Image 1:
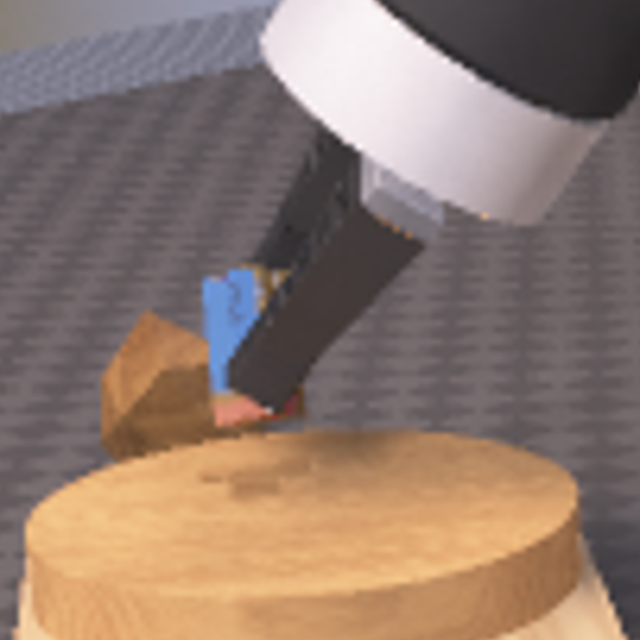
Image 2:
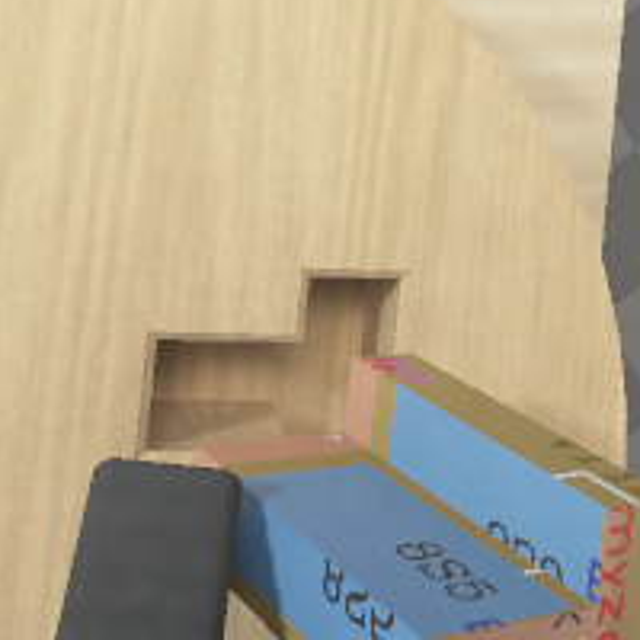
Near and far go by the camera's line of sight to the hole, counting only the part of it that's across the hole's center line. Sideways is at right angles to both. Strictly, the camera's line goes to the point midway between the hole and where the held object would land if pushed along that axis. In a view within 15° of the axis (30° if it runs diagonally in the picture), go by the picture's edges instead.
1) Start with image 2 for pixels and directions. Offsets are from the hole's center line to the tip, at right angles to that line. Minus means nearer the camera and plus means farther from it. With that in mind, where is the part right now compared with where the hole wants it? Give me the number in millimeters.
+1 mm

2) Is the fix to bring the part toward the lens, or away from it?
Toward the lens, 1 mm.

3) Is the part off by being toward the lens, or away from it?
Away from the lens, 1 mm.

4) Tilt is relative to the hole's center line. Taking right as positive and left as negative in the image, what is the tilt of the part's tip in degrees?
-17°

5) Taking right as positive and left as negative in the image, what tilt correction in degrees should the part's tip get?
17°

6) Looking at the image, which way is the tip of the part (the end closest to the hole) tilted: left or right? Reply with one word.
left

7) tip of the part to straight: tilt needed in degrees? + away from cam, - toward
+9°

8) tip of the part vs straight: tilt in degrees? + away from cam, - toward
-9°

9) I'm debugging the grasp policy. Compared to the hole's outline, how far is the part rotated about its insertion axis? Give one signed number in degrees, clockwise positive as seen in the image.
3°

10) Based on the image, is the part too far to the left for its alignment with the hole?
Yes

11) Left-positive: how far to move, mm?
-1 mm

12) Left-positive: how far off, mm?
1 mm
